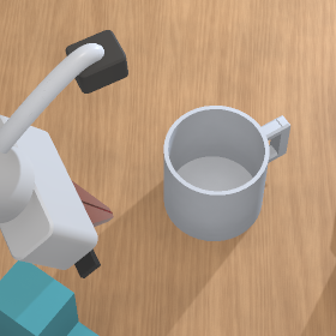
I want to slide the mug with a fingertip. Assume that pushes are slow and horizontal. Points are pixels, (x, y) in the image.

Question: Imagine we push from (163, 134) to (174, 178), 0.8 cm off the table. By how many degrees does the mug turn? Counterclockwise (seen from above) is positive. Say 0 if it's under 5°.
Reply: 15
